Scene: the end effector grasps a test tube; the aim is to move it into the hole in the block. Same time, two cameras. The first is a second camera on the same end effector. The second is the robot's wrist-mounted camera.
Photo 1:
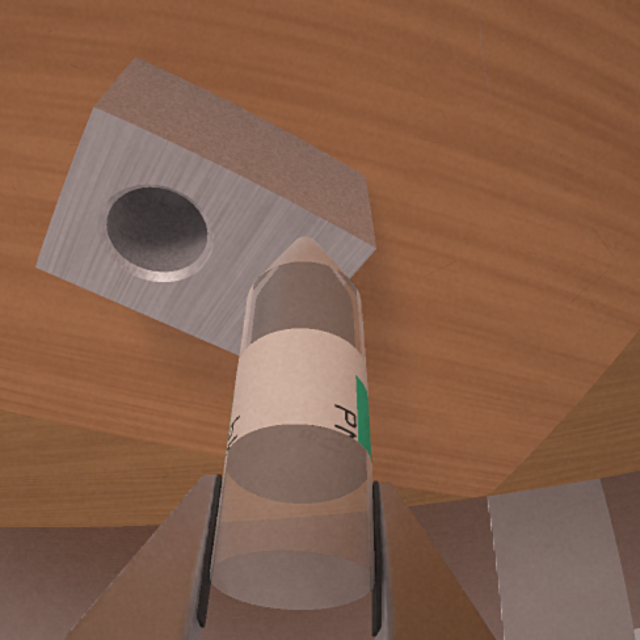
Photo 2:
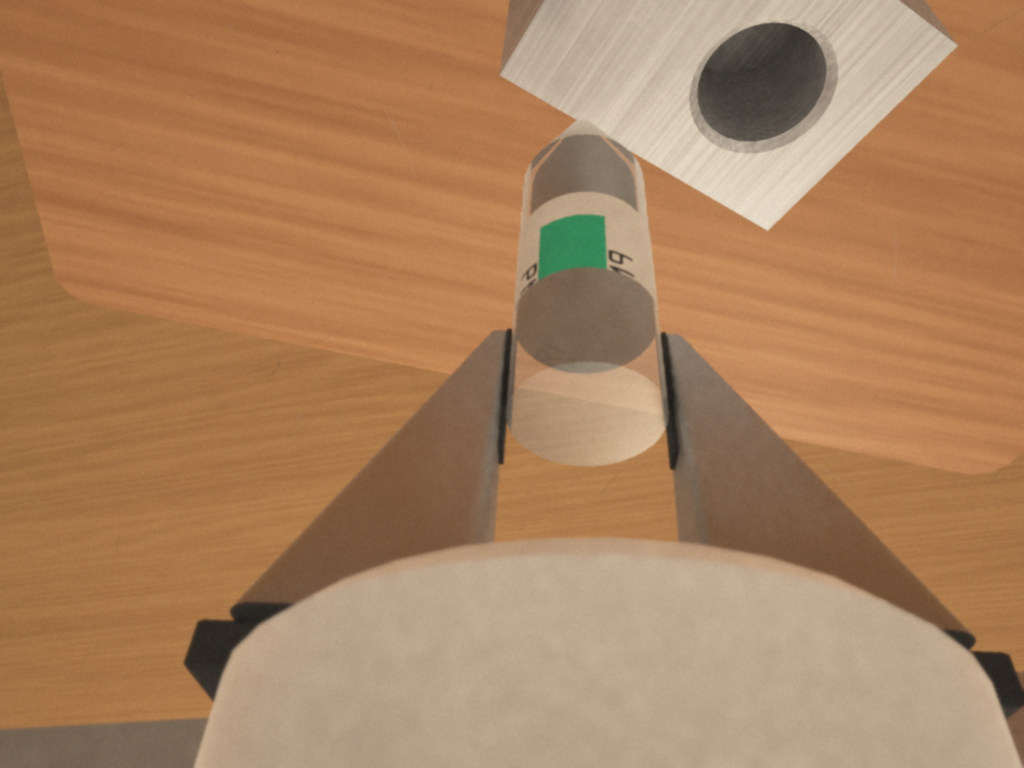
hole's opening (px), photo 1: (154,235)
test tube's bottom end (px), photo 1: (305,246)
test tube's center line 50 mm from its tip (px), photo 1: (300,413)
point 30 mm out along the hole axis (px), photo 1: (128,310)
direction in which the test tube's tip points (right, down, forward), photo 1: [0.11, -0.73, 0.67]
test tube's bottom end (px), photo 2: (582,132)
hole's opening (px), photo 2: (762,89)
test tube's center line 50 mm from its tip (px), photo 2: (584,279)
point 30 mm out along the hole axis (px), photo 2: (787,163)
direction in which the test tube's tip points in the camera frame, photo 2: [0.05, -0.74, 0.67]
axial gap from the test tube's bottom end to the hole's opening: 11 mm
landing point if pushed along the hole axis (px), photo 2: (581,107)
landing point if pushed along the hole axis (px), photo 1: (305,222)
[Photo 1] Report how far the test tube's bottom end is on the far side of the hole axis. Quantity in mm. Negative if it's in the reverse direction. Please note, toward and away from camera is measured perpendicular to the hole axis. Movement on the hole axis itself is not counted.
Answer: -14
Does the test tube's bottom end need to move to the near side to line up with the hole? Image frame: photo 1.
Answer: no
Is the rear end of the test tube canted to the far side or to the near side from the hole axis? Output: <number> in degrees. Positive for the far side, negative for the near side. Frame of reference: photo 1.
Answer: 0
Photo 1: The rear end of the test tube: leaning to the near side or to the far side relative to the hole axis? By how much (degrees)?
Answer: 0°
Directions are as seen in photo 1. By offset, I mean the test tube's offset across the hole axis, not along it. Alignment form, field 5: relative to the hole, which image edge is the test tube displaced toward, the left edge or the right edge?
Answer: Right edge
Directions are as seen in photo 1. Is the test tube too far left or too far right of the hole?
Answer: right
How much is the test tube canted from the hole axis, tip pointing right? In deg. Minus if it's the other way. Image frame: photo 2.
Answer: 0
